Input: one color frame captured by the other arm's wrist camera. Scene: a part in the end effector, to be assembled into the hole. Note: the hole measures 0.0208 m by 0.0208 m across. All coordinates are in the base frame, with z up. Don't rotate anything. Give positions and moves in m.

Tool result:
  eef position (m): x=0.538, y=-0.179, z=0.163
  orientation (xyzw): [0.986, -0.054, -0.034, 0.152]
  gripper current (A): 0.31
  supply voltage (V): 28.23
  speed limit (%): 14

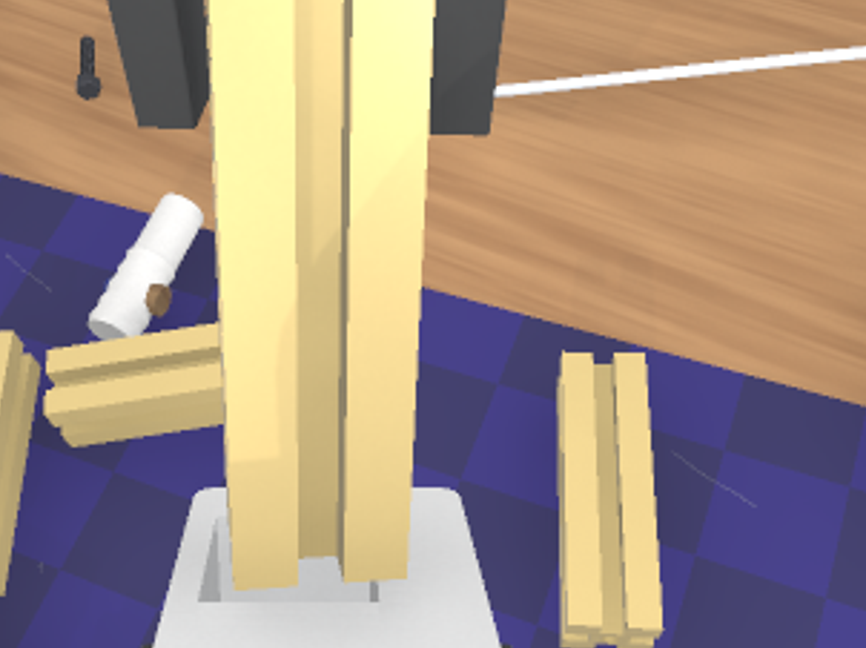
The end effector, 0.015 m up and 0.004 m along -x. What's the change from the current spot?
x=-0.004, y=0.000, z=0.015
